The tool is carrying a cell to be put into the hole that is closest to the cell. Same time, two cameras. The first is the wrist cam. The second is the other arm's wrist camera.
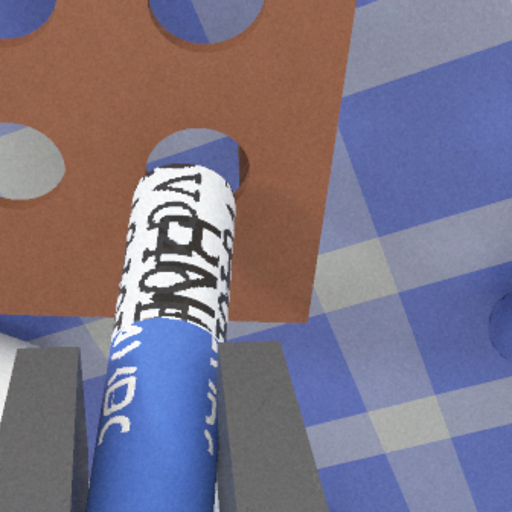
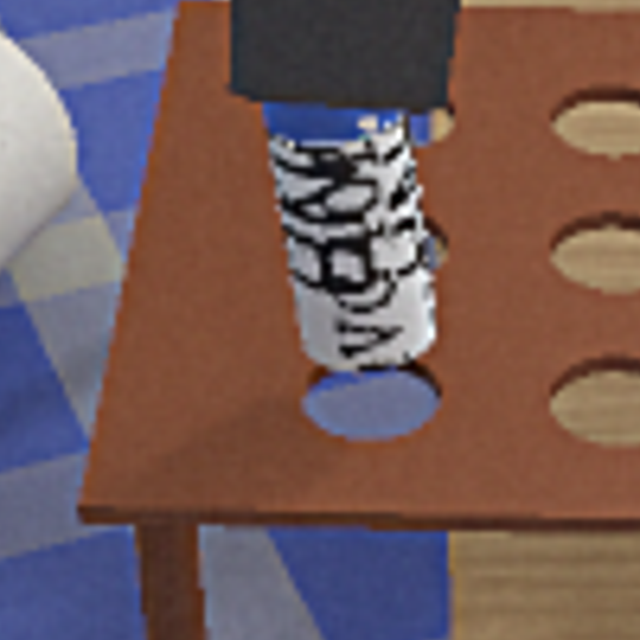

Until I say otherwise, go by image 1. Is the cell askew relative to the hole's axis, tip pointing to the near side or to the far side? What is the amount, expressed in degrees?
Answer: Near side, 6 degrees
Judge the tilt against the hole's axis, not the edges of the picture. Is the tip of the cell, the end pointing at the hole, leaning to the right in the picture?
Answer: Yes
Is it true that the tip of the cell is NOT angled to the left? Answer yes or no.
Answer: yes
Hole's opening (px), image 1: (197, 172)
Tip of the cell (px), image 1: (184, 199)
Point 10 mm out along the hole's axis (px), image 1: (197, 232)
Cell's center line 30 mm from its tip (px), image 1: (157, 442)
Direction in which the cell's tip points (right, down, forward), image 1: [0.10, -0.78, 0.62]
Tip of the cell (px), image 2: (370, 337)
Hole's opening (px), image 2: (370, 394)
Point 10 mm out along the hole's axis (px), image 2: (368, 293)
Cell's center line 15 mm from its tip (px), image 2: (344, 171)
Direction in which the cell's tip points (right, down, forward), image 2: [0.09, 0.78, 0.62]
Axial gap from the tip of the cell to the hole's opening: 4.7 mm
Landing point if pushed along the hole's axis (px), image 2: (371, 383)
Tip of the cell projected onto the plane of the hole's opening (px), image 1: (185, 172)
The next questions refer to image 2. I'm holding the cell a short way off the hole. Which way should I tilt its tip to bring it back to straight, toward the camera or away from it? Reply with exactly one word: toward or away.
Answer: away
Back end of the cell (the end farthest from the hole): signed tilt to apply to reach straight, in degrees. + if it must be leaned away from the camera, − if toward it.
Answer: -4°
